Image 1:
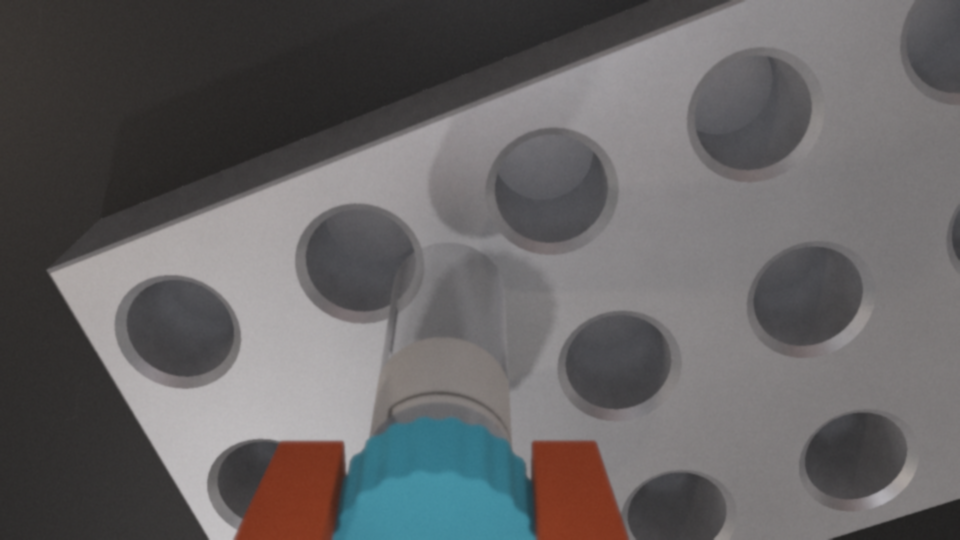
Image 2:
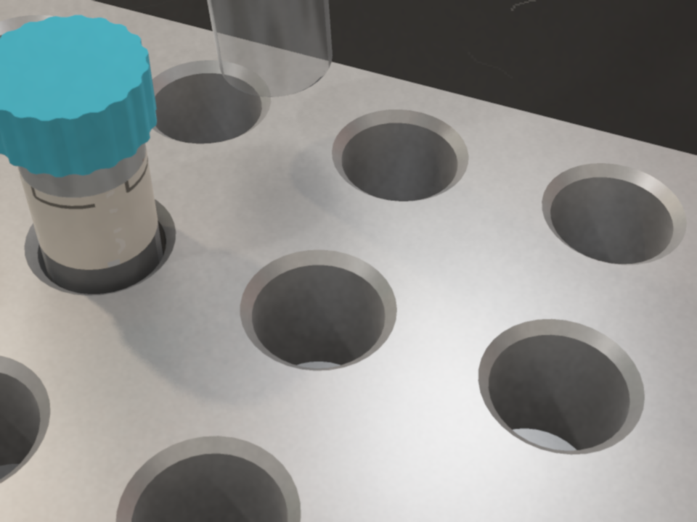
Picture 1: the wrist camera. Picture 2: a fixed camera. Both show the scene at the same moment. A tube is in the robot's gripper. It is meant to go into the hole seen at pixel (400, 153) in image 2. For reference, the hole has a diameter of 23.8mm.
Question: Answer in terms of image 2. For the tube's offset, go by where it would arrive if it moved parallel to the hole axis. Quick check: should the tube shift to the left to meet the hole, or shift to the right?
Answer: It should shift to the right.

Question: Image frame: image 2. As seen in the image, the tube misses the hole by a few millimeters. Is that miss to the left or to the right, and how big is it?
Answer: To the left, 25 mm

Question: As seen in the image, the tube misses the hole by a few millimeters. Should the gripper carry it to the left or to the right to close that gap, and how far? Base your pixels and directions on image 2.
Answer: To the right, 25 mm

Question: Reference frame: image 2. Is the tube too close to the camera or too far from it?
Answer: Too far

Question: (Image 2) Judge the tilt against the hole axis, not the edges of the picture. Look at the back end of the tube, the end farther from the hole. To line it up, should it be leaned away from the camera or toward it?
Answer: Away

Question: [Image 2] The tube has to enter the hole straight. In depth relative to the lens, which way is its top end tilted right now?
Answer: Toward the lens

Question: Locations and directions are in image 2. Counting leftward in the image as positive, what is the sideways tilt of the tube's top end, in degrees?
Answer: 4°
